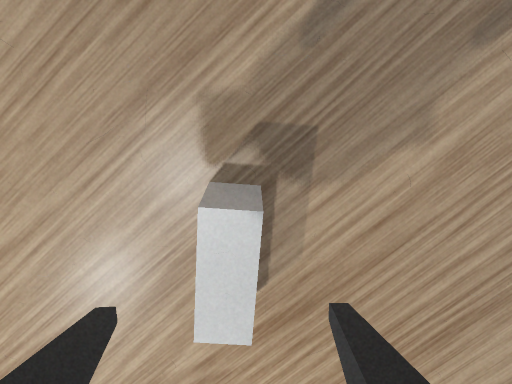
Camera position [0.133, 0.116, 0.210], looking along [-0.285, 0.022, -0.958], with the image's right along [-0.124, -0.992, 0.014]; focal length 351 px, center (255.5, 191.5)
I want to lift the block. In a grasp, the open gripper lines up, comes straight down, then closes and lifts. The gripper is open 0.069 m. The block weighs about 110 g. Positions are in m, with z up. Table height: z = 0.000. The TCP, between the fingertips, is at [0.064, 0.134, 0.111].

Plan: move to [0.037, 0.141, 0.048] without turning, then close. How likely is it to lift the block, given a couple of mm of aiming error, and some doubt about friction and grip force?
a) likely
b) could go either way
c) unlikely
b

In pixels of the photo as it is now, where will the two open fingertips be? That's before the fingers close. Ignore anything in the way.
[160, 285] and [293, 283]

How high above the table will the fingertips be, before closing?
0.048 m

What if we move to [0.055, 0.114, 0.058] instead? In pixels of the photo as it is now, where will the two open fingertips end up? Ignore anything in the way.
[203, 256] and [348, 254]

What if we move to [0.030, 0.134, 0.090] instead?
[155, 353] and [323, 350]

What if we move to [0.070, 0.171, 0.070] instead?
[64, 254] and [223, 252]

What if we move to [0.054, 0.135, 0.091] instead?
[141, 304] and [318, 301]

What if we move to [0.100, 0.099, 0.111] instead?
[203, 195] and [437, 192]

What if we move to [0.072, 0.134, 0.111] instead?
[111, 293] and [327, 289]
